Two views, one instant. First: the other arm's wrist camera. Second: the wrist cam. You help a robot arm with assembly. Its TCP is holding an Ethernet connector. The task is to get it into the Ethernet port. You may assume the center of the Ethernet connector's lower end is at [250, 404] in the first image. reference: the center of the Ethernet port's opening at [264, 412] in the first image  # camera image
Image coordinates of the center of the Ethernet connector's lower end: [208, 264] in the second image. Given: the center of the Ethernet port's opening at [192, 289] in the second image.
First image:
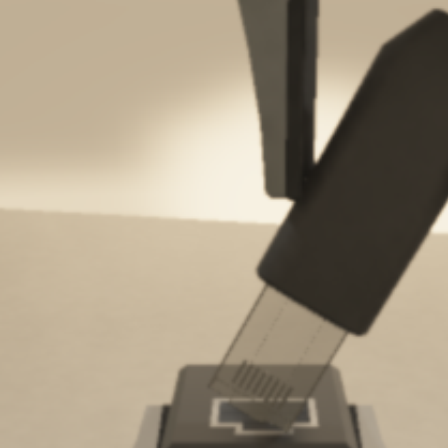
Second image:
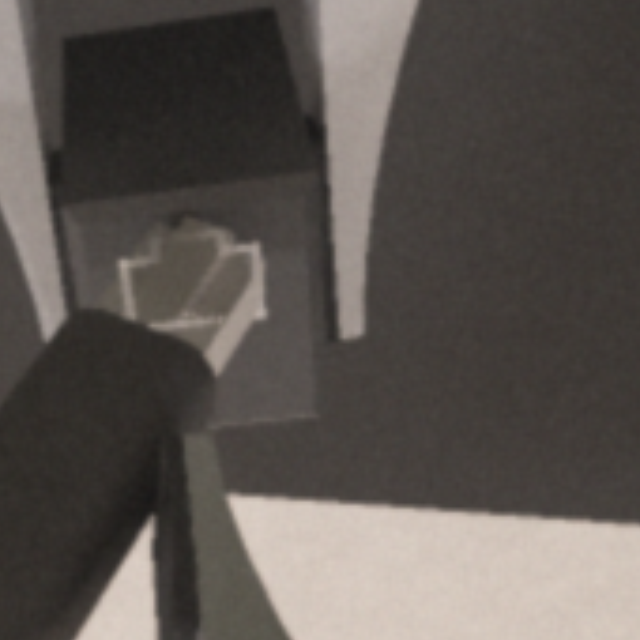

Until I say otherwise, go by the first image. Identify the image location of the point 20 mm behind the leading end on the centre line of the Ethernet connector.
[330, 268]

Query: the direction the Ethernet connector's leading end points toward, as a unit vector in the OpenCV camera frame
[-0.49, 0.83, 0.26]

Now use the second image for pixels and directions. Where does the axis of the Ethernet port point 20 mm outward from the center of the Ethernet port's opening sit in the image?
[207, 410]

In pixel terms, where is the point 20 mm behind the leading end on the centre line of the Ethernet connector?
[116, 401]

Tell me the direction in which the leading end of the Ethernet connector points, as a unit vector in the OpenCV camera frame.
[0.49, -0.69, 0.53]

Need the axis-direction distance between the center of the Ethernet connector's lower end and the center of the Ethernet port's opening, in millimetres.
3

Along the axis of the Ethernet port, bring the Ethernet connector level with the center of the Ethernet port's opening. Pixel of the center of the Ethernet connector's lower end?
[206, 246]

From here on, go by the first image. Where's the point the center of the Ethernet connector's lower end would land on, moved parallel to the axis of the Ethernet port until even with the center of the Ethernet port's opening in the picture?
[250, 428]

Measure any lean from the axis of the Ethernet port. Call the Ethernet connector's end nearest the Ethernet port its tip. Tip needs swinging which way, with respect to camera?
Away from the camera.

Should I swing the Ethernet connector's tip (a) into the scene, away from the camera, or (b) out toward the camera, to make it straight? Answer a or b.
a

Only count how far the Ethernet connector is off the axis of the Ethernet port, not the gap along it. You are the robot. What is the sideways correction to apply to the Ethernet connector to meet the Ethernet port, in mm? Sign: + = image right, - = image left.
+2 mm

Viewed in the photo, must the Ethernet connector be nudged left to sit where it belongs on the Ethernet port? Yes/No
No

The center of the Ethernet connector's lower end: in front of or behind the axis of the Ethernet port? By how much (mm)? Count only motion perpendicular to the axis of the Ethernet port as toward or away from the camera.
5 mm in front

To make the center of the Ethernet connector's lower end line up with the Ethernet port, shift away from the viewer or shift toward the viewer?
Away

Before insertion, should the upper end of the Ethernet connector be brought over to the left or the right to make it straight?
left

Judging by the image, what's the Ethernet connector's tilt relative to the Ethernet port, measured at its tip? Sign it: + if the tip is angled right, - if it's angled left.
-30°

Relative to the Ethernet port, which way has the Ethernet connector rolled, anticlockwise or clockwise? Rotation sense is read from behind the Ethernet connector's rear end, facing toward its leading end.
Clockwise

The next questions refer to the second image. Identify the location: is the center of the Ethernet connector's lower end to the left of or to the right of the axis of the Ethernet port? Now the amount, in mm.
2 mm right

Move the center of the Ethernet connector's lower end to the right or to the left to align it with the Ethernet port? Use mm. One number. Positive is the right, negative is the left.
-2
